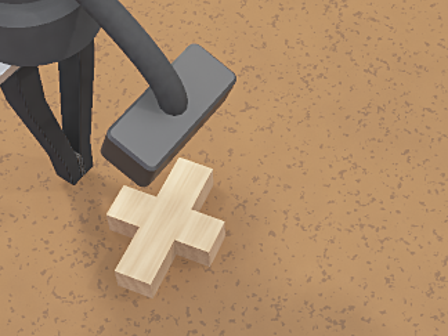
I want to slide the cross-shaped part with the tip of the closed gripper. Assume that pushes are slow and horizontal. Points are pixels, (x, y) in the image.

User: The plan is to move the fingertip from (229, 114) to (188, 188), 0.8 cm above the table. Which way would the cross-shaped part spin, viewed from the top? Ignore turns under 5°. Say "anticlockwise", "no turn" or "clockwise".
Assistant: no turn
